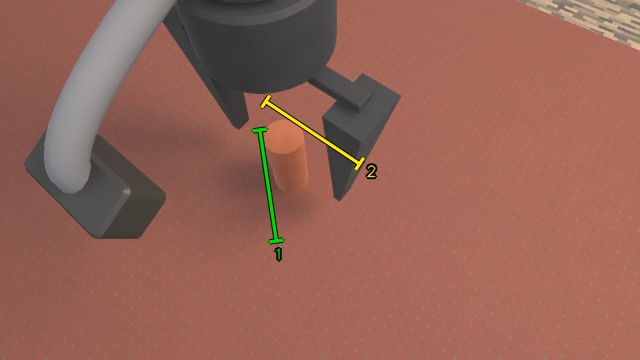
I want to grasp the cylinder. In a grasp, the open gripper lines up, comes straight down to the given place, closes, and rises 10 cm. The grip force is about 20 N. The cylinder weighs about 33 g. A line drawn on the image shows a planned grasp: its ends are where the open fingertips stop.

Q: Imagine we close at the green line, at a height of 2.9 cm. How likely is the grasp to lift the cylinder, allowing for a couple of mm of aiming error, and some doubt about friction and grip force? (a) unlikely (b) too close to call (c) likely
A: a
